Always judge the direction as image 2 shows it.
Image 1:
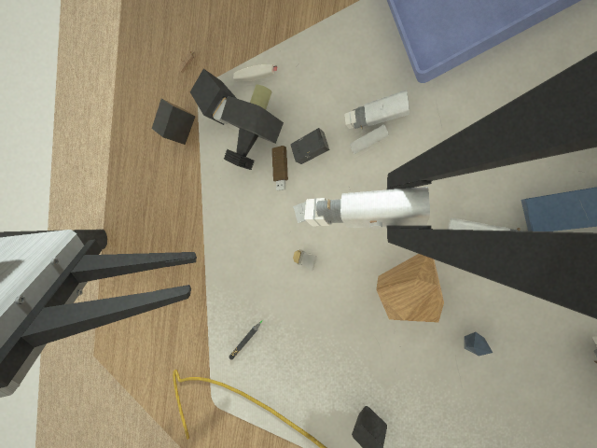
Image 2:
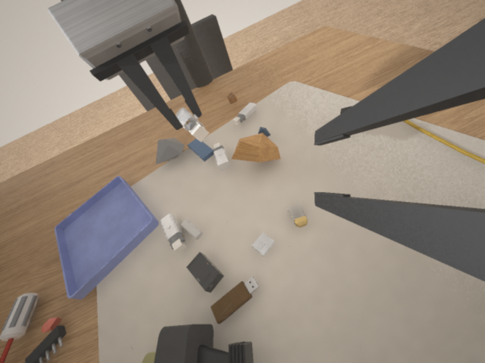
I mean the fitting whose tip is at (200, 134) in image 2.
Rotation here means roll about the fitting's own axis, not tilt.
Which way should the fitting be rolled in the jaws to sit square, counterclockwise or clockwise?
Clockwise

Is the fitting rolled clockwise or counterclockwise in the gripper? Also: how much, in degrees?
18 degrees counterclockwise
